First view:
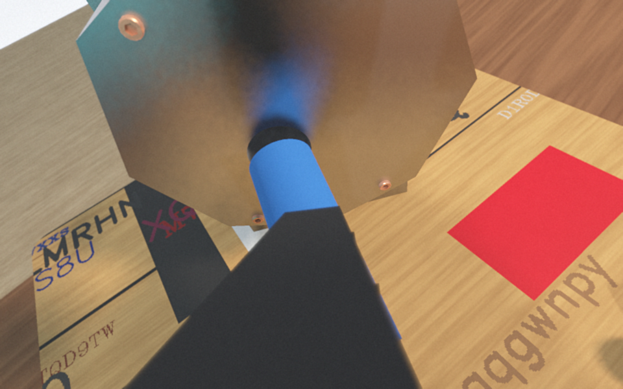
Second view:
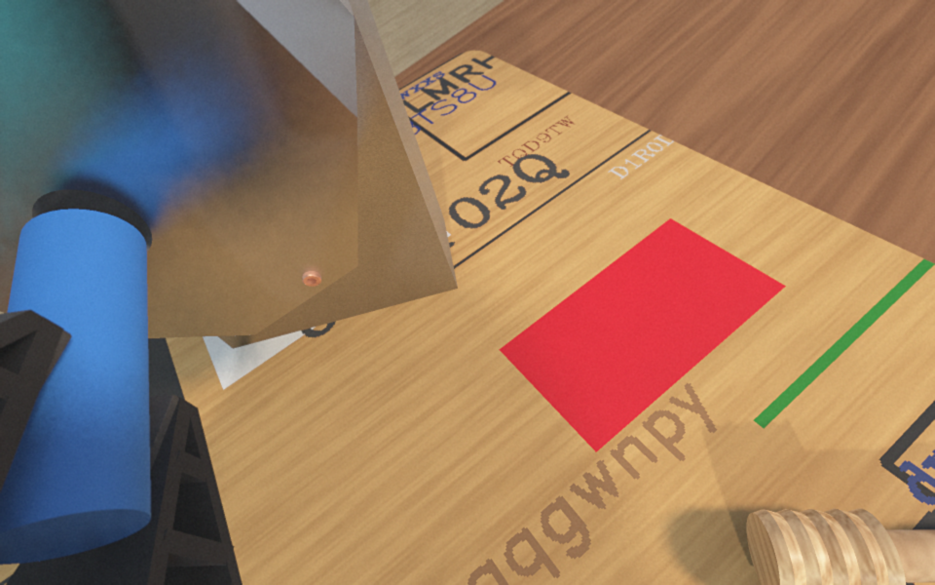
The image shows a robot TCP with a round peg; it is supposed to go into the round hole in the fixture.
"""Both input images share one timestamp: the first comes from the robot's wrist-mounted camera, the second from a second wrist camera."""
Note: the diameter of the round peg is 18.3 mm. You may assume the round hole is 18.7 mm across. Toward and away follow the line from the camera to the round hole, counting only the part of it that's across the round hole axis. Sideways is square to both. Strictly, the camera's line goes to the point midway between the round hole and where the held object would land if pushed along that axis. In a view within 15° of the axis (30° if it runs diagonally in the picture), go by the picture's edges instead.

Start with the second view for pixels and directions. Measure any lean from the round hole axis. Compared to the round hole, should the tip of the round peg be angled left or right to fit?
Right.
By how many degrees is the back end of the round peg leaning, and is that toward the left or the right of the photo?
12°, toward the right.
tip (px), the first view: (281, 162)
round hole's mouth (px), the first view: (279, 152)
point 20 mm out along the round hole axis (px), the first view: (287, 206)
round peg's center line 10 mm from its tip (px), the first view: (292, 190)
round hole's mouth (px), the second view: (95, 228)
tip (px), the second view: (87, 245)
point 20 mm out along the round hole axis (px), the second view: (56, 310)
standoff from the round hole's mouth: 4.5 mm
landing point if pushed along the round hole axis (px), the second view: (95, 228)
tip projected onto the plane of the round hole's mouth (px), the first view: (279, 152)
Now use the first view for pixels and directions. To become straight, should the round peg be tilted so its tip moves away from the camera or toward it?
It should be tilted so its tip moves away from the camera.
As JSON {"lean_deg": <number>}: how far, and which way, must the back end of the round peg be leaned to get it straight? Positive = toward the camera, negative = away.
{"lean_deg": 7}
